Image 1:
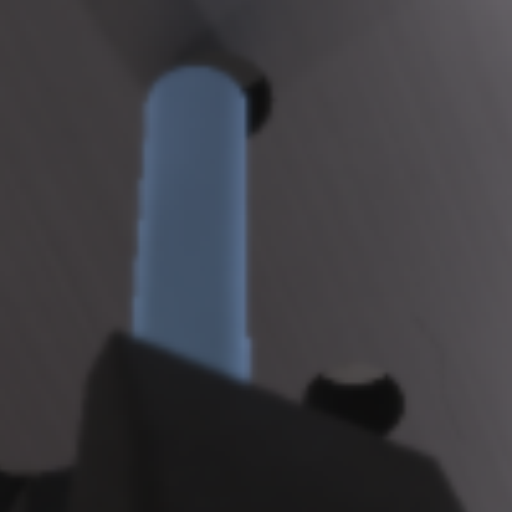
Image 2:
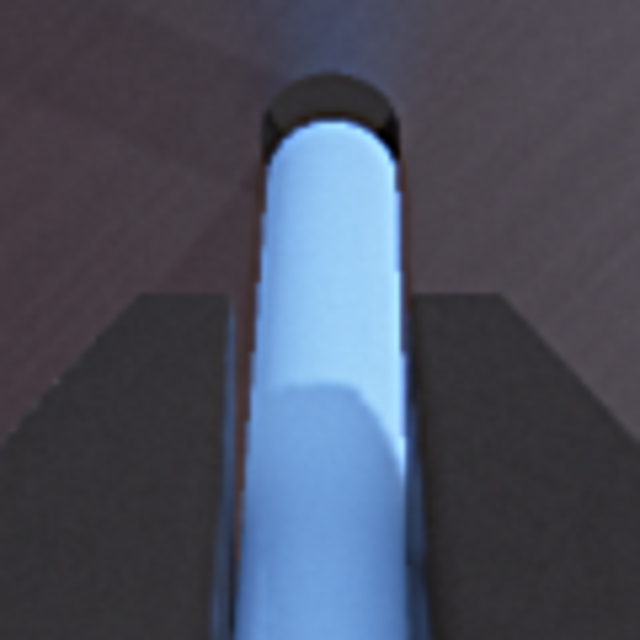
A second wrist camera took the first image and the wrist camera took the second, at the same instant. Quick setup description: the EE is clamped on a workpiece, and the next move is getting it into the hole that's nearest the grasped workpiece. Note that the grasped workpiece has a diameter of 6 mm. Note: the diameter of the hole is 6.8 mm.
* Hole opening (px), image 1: (217, 99)
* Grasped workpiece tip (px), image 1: (196, 108)
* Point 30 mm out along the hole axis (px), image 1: (194, 404)
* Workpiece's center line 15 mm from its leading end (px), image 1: (192, 250)
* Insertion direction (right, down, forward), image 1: [0.06, -0.52, 0.85]
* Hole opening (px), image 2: (330, 138)
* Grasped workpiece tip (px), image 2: (331, 182)
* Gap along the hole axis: 2.1 mm
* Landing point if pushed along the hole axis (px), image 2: (331, 164)
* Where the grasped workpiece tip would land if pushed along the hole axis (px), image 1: (198, 91)
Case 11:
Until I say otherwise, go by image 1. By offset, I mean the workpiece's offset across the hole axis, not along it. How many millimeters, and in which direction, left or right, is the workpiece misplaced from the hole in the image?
1.2 mm, left
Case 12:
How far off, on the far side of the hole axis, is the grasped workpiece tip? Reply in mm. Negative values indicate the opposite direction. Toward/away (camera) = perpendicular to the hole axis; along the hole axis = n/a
-0.4
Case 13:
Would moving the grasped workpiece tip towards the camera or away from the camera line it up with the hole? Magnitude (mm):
0.4 mm away
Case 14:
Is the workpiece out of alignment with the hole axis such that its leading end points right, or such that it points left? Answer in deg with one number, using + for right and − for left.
-2
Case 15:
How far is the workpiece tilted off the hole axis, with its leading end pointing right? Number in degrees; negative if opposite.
-2
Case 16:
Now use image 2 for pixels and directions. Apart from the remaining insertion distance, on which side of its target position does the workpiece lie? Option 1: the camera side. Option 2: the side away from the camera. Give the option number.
2
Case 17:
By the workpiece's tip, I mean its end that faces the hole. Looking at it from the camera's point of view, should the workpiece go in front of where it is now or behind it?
front
